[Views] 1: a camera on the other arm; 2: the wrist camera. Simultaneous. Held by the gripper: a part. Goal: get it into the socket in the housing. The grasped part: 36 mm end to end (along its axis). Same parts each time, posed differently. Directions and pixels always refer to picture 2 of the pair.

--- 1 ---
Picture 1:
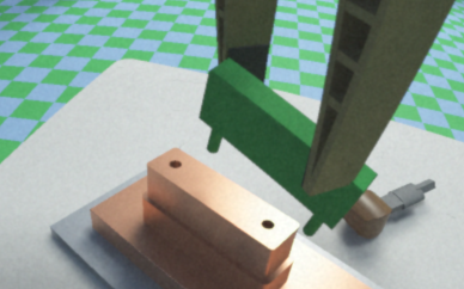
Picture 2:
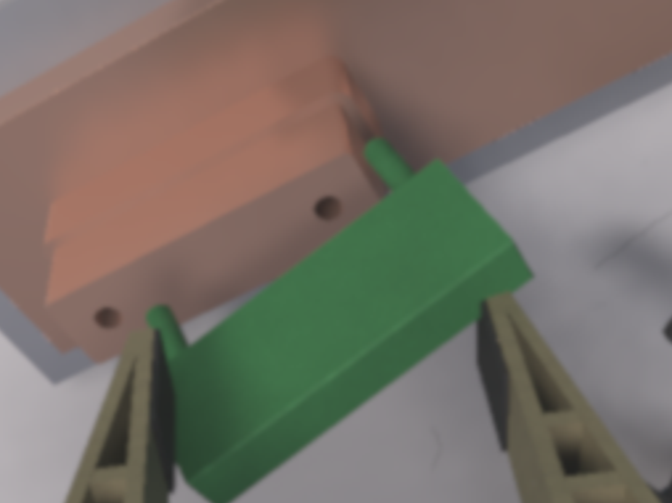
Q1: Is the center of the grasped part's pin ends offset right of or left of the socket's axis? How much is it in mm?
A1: right, 8.2 mm
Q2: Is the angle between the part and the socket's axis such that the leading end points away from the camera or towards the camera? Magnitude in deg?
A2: 0°
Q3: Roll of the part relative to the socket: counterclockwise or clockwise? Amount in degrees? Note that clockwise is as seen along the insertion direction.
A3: counterclockwise, 2°
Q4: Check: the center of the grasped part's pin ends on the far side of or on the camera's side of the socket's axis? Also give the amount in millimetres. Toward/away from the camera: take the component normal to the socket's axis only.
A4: camera's side, 10.6 mm
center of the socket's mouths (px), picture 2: (215, 264)
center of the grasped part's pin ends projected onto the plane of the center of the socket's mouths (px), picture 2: (264, 208)
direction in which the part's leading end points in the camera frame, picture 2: [-0.40, -0.58, 0.71]

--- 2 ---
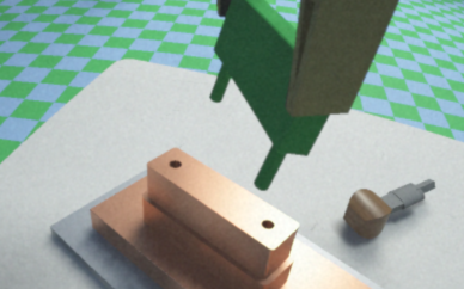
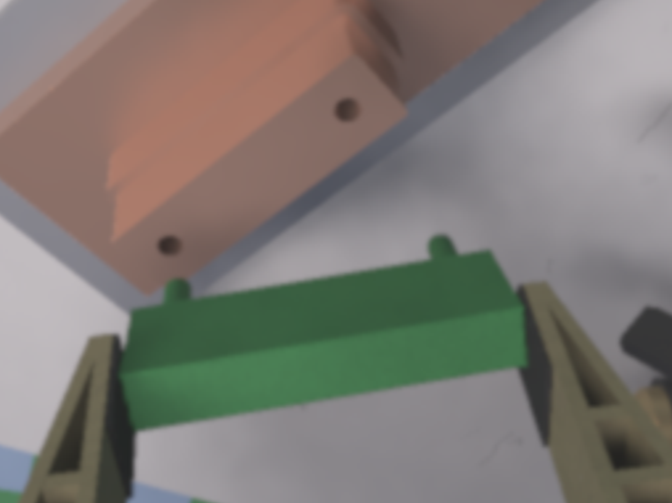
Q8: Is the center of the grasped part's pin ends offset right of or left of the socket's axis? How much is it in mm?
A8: right, 7.5 mm
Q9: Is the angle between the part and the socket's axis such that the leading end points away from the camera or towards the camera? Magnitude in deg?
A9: away, 15°
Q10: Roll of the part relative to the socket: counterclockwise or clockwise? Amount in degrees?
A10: clockwise, 32°
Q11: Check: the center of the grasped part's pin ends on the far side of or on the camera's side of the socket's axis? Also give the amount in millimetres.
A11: camera's side, 0.8 mm
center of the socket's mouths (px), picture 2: (255, 180)
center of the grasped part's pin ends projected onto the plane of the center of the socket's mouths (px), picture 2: (297, 172)
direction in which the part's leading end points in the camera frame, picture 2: [-0.09, -0.40, 0.91]

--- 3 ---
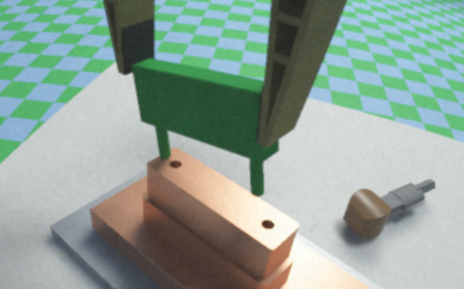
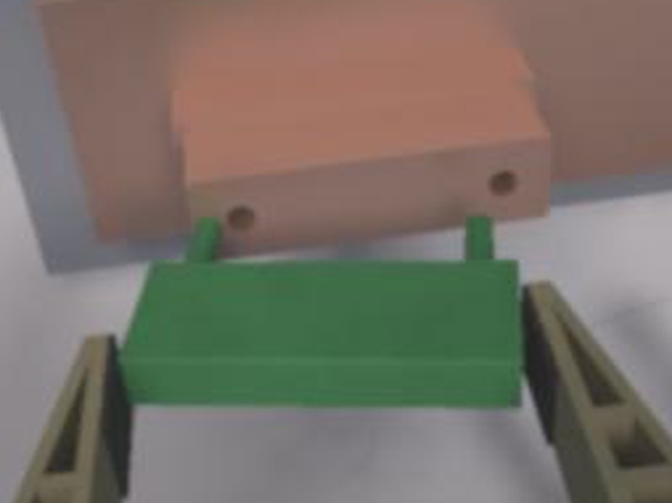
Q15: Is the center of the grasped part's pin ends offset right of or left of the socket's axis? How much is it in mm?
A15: left, 5.4 mm
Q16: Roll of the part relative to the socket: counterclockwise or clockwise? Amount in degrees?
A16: 0°
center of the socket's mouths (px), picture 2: (372, 201)
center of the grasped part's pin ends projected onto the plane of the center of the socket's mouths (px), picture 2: (339, 206)
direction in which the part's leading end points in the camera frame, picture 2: [0.09, -0.63, 0.77]

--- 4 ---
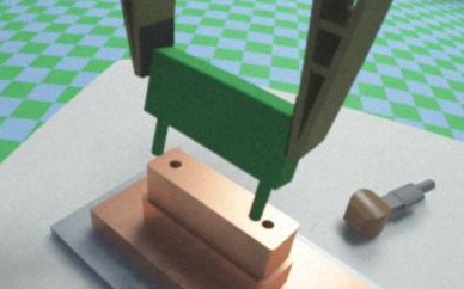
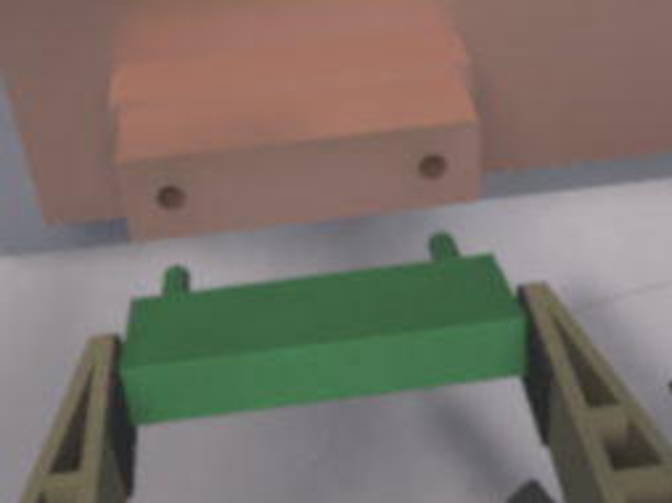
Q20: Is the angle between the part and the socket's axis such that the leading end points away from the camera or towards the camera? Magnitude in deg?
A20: away, 12°
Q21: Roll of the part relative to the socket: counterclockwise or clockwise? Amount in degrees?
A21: 0°
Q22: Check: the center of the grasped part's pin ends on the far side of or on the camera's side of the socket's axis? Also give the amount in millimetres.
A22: far side, 8.8 mm
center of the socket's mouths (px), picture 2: (302, 182)
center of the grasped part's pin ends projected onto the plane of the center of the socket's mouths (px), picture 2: (305, 228)
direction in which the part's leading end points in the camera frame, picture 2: [-0.09, -0.44, 0.89]

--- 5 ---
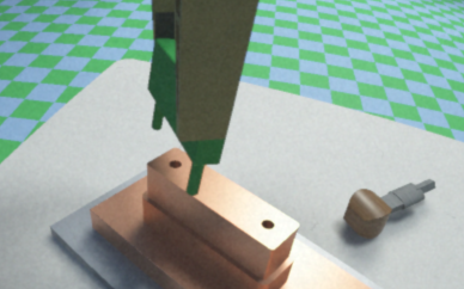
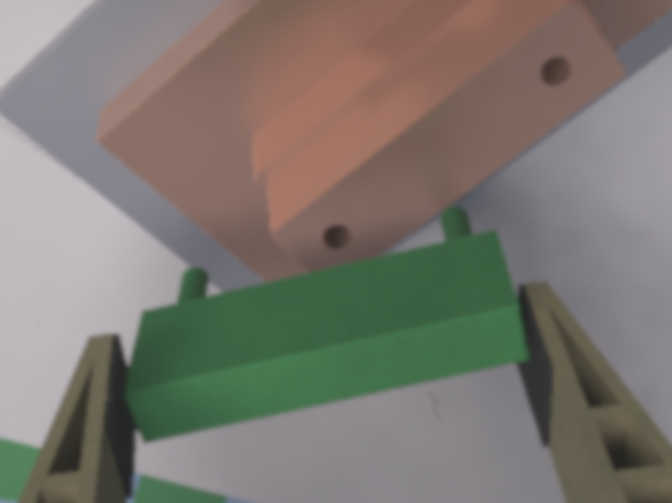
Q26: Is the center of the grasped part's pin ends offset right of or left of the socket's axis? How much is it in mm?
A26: left, 21.0 mm
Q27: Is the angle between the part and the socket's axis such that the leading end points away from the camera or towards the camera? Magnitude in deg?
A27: away, 9°
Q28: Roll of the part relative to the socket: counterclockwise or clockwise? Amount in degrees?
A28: clockwise, 27°
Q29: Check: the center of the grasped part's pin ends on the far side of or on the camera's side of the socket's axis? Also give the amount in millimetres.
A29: far side, 10.7 mm
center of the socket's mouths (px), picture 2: (442, 157)
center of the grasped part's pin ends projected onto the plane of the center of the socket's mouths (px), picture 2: (322, 242)
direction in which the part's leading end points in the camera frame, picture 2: [-0.02, -0.51, 0.86]
